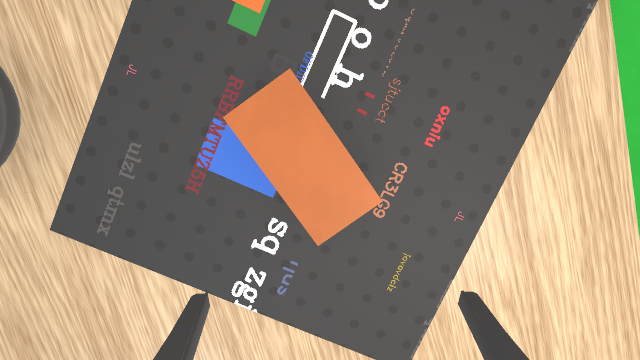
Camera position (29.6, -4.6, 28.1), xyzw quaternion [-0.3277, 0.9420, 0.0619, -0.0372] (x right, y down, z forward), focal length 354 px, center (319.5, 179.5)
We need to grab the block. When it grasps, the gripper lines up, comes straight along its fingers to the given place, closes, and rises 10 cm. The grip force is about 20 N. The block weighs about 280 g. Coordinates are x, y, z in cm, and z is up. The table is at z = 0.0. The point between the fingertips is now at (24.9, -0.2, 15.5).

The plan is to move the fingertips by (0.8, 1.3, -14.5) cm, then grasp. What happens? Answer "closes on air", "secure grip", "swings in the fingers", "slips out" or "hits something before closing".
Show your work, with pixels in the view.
Open fingertips: (243, 217) and (364, 217)
Their height above the table: 1.1 cm
Way in: clear.
The fingers overlap it by 2.6 cm from their tips.
They meet a corner or a slope.
That's too steep for friction to hold.
Answer: slips out
